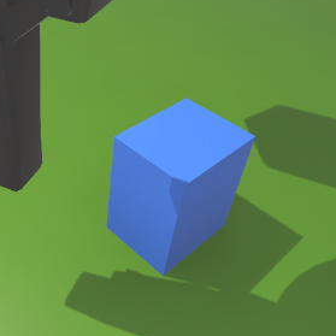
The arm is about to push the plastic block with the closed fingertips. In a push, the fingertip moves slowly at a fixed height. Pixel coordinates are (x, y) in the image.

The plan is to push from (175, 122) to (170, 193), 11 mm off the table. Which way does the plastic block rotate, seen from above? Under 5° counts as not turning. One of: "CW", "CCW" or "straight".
straight
